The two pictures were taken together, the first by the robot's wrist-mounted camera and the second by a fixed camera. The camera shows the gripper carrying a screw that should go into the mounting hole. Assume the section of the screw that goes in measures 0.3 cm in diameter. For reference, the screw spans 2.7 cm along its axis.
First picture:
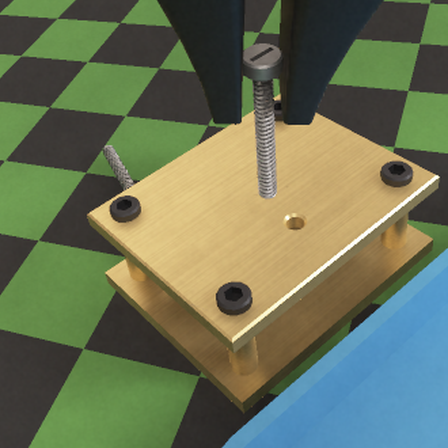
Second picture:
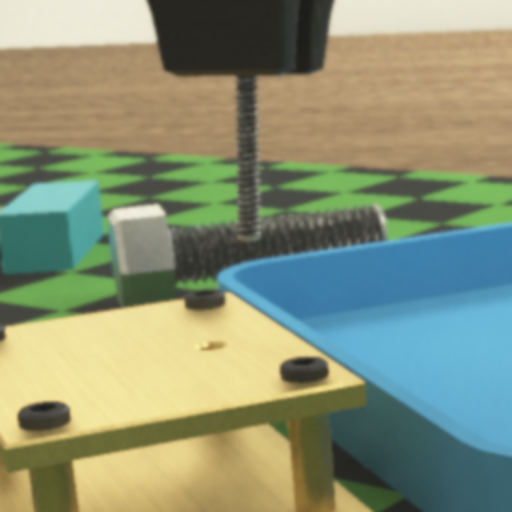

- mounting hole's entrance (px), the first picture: (295, 221)
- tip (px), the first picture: (267, 192)
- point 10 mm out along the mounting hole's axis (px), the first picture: (292, 179)
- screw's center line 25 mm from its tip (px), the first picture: (262, 63)
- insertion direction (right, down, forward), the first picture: [0.12, 0.77, 0.62]
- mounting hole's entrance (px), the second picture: (211, 345)
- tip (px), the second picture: (248, 238)
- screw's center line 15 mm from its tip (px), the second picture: (247, 114)
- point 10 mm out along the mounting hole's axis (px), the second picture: (203, 270)
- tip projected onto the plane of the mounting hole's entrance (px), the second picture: (259, 357)
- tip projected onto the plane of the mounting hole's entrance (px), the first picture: (274, 258)
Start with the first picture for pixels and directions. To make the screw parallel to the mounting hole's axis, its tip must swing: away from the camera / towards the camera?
towards
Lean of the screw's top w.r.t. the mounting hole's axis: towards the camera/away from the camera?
towards
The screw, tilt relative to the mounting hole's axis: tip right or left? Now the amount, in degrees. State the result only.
left, 2°
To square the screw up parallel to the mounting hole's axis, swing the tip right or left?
right
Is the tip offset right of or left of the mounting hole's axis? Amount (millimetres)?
left, 4.2 mm
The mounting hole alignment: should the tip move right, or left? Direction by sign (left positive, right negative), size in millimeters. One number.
-4.2
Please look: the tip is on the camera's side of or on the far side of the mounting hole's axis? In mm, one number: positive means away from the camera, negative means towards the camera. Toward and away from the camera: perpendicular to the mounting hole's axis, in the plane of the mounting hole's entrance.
-8.5
